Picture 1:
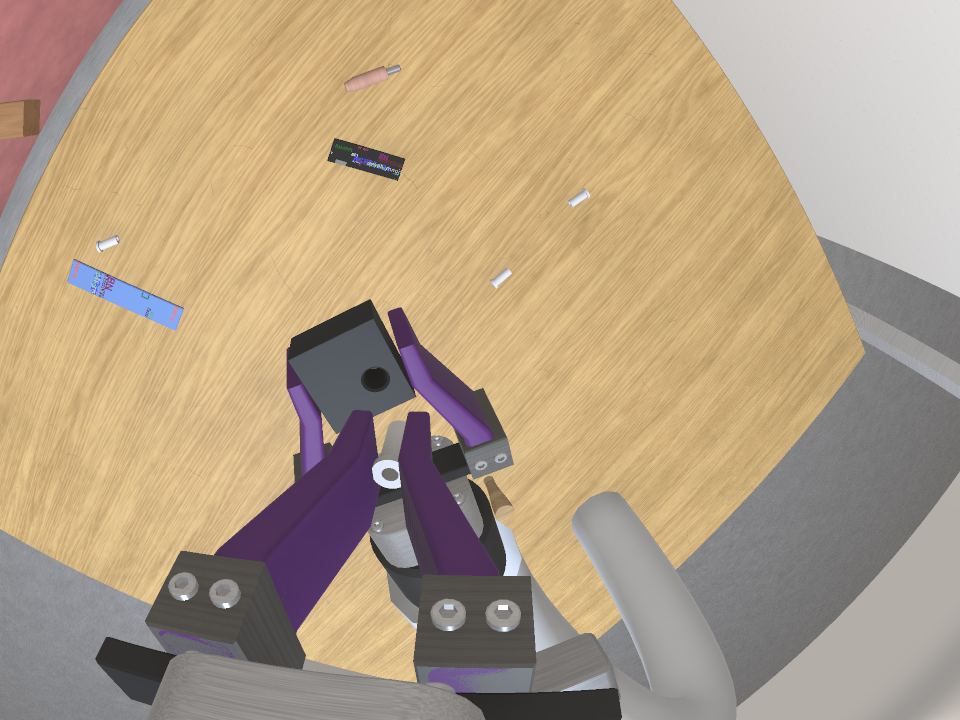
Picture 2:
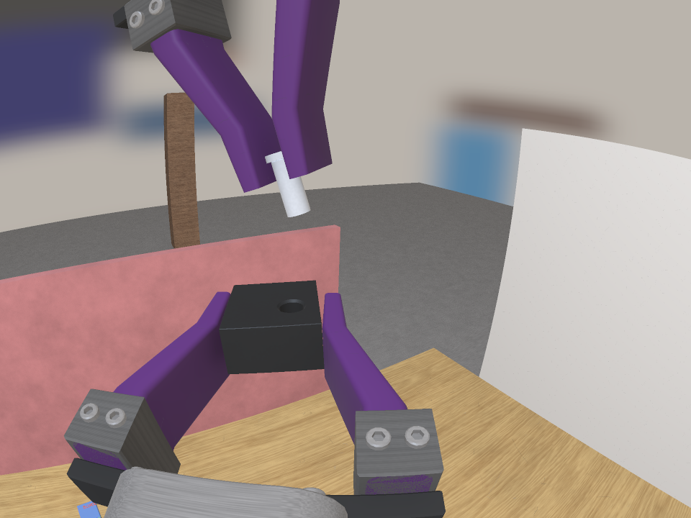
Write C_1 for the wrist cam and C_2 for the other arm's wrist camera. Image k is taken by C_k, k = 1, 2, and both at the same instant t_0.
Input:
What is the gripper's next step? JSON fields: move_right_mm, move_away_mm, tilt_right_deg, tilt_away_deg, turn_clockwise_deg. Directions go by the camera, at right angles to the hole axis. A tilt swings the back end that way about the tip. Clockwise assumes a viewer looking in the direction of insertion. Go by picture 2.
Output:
{"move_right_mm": -4.2, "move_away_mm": 1.5, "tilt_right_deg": 14, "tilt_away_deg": -5, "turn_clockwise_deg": 0}
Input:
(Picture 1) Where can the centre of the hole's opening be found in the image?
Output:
(375, 379)
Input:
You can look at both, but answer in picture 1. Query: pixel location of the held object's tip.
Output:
(400, 430)
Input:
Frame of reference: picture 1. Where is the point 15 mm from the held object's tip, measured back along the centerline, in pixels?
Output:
(391, 466)
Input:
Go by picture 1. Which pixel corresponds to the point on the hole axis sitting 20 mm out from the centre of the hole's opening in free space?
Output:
(380, 413)
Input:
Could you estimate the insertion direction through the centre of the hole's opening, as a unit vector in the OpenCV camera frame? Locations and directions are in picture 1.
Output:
[-0.24, -0.46, 0.86]
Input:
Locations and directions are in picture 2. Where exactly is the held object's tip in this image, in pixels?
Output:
(299, 213)
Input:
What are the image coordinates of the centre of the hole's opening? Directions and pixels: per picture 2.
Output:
(291, 305)
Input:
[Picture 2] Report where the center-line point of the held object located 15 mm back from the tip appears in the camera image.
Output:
(283, 162)
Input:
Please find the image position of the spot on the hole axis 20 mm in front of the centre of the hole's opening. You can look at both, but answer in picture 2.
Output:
(286, 245)
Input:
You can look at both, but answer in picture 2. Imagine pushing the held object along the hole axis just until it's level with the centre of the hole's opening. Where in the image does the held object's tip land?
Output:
(304, 306)
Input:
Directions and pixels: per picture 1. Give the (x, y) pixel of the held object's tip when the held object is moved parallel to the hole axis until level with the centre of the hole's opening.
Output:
(389, 377)
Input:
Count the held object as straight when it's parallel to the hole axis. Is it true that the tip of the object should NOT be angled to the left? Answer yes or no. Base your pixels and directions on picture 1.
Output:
no
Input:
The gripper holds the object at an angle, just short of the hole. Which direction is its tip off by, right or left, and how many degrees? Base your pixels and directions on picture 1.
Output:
Right, 15 degrees
